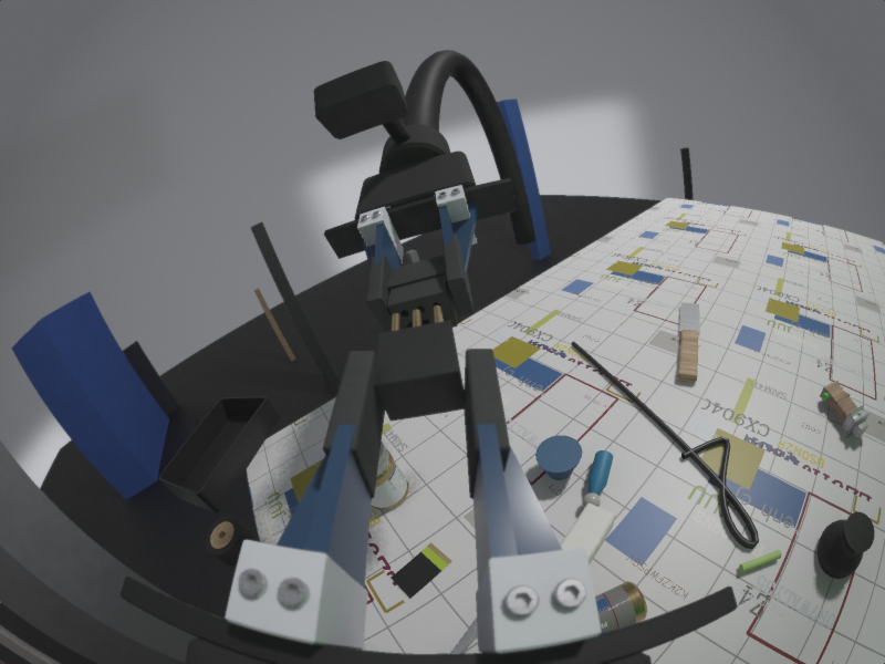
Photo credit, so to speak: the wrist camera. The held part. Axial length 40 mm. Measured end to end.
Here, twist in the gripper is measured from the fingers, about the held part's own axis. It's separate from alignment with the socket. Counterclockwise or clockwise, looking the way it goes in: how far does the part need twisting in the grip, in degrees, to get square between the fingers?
clockwise, 8.4 degrees
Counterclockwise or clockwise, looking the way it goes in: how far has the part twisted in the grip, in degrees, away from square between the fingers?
counterclockwise, 8.4 degrees
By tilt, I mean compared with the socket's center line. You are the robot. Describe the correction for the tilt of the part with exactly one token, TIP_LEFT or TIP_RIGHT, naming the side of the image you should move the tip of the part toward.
TIP_RIGHT
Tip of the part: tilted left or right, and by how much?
Left by 3.8°
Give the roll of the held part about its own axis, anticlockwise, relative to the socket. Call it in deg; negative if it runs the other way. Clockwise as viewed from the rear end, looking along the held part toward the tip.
-6.4
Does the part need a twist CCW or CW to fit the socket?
It needs a 6.4° twist CCW.
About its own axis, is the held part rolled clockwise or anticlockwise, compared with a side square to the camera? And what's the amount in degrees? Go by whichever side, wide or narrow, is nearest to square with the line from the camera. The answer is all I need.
anticlockwise, 9.4°
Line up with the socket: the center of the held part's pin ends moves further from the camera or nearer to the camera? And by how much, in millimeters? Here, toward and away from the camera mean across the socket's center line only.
further, 18.8 mm
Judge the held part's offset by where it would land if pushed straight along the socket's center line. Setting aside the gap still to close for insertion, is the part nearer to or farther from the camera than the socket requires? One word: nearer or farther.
nearer
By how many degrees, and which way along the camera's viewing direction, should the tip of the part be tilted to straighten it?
1.7° toward the camera
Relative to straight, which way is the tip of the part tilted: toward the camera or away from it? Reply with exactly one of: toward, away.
away
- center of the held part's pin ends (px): [418, 321]
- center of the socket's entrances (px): [423, 316]
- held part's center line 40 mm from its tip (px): [422, 397]
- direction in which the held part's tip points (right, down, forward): [-0.08, -0.59, 0.80]
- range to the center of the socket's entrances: 16.9 cm
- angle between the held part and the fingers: 4.3°
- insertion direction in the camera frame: [-0.02, -0.62, 0.79]
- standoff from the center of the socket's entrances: 29.7 mm
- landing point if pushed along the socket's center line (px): [421, 283]
